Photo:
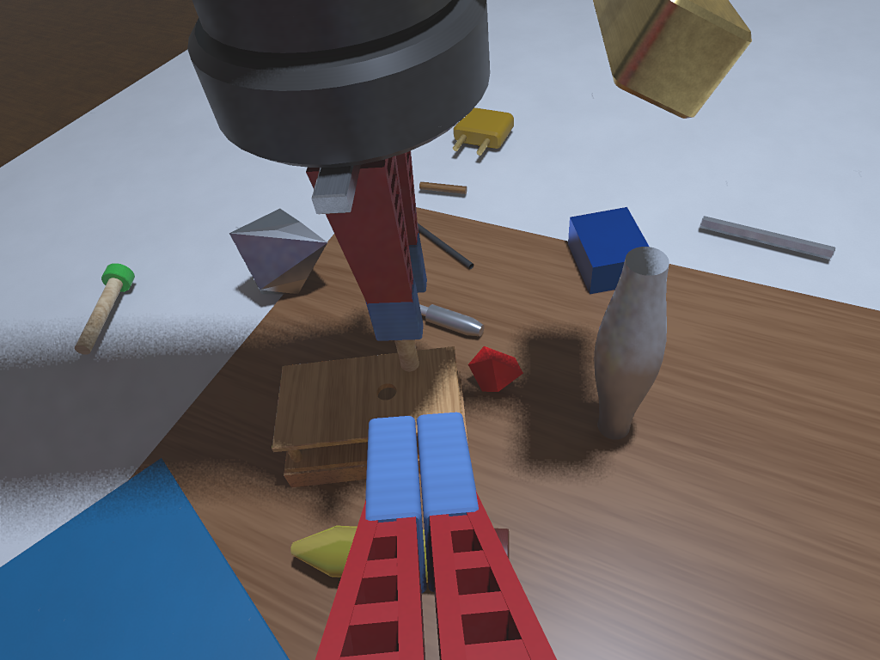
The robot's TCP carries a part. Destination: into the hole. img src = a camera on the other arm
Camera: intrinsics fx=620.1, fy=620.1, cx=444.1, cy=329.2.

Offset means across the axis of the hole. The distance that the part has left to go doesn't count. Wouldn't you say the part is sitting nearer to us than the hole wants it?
No
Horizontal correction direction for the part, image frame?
left
